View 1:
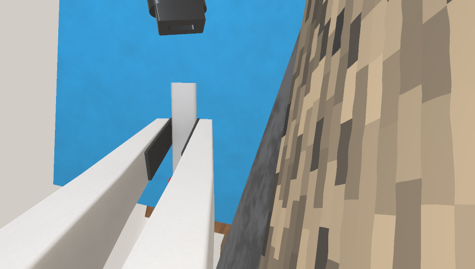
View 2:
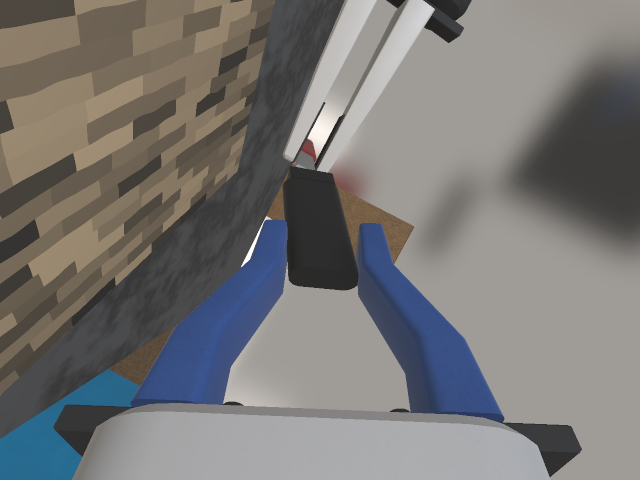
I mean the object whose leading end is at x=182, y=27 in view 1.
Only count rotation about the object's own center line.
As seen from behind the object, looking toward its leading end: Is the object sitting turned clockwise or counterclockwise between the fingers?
Clockwise

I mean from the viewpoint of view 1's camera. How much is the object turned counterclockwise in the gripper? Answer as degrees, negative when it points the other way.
14

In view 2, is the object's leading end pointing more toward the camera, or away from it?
Away
